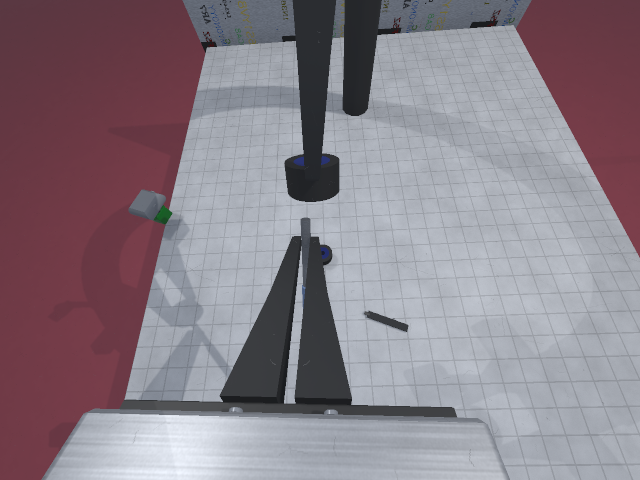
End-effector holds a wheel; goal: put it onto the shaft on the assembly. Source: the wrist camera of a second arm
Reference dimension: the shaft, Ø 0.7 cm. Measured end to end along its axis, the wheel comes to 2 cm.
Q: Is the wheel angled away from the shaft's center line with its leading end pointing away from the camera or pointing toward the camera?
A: away

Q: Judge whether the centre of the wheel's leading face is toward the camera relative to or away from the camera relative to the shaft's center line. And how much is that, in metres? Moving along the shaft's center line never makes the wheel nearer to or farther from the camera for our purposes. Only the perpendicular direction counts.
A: toward, 0.003 m
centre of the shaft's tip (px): x=305, y=219
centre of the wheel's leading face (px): x=313, y=191
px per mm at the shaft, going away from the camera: 0.5
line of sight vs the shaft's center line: 68.6°
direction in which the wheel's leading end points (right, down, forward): [0.05, 0.84, 0.55]
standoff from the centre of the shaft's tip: 0.021 m
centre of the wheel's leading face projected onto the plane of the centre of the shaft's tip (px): x=314, y=220
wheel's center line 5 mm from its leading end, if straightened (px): x=313, y=184
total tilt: 7.6°
